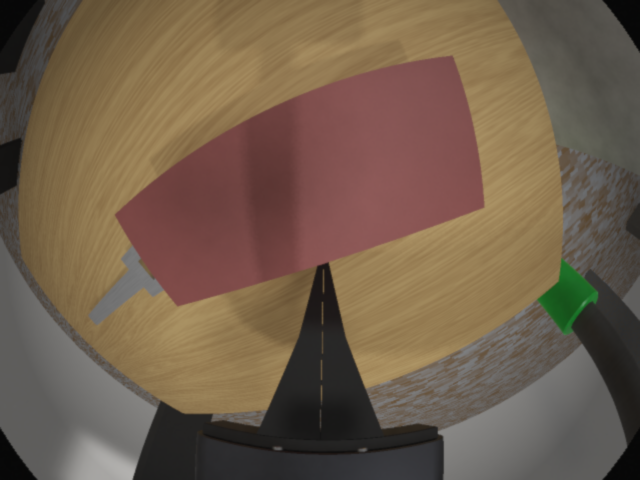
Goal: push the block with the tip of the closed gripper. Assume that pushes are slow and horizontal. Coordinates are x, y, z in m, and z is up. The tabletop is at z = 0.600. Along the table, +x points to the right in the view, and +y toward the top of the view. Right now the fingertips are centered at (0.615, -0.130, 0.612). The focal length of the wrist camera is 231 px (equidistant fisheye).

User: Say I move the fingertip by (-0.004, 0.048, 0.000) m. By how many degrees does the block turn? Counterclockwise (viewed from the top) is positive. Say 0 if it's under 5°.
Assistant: 17
